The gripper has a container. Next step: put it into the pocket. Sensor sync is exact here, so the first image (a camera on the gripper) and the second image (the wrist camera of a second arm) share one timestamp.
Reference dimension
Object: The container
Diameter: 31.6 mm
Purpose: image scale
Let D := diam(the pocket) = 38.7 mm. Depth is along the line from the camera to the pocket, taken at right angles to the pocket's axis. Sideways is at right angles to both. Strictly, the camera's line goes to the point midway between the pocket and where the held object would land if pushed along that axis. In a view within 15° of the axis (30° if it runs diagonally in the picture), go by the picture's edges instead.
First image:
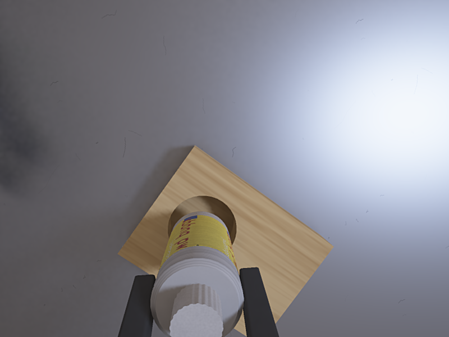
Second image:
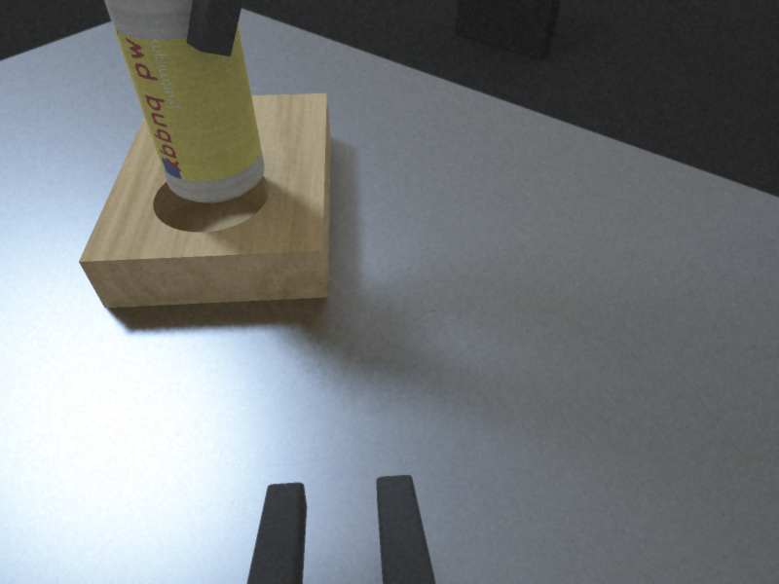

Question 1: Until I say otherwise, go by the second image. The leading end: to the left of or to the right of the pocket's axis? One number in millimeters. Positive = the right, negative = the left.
+3

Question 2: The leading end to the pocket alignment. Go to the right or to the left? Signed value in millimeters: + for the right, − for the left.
-3
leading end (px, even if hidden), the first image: (200, 238)
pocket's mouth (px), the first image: (202, 229)
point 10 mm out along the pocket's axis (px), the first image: (202, 235)
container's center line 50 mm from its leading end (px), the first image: (198, 283)
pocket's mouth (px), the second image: (212, 195)
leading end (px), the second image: (217, 177)
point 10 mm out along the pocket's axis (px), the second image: (204, 170)
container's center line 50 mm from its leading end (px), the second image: (177, 22)
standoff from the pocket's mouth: 7 mm
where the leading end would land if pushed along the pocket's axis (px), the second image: (222, 193)
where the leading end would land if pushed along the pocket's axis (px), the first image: (200, 234)

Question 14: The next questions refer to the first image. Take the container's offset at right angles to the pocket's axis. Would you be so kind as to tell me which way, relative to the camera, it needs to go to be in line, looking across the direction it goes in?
Toward the camera

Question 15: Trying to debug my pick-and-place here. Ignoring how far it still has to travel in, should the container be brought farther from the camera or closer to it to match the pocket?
Closer
